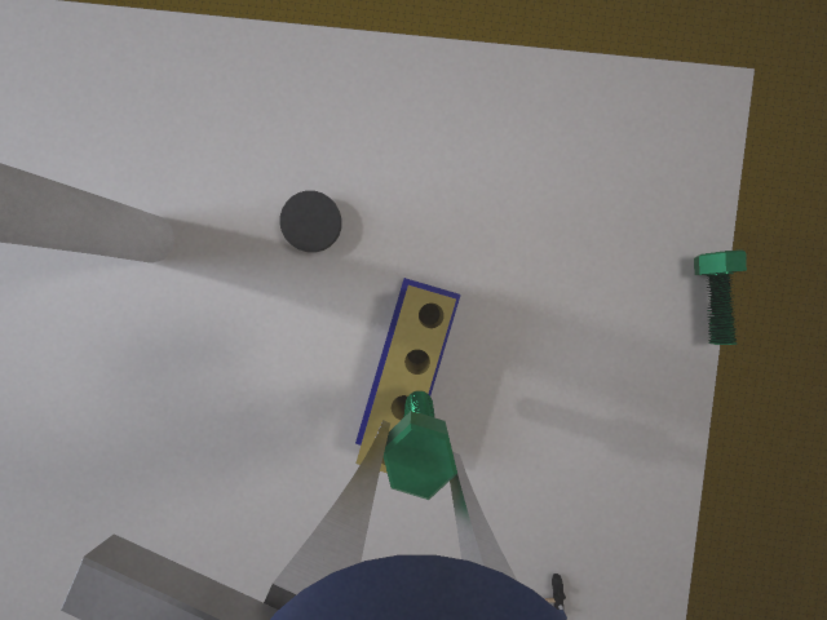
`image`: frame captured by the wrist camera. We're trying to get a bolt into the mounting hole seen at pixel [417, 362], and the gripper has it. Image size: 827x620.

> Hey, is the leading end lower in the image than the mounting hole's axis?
yes

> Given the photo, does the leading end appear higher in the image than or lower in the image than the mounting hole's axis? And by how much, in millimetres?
lower, 25.0 mm

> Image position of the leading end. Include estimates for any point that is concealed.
(419, 403)

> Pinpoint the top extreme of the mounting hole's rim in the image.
(417, 349)

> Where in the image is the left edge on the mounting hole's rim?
(404, 361)

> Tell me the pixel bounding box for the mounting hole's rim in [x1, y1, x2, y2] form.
[404, 349, 430, 374]

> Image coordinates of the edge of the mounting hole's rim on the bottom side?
(417, 374)

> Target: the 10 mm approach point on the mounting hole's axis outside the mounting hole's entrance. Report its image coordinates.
(417, 364)

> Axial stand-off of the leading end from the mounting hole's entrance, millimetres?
Hard to tell from nearly end-on: probably 22 to 48 mm. A side view would settle it.

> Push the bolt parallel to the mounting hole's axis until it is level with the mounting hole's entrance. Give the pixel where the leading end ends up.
(419, 392)

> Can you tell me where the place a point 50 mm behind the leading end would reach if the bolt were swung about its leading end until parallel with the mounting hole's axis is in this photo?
(419, 431)

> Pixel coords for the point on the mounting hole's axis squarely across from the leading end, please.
(417, 369)
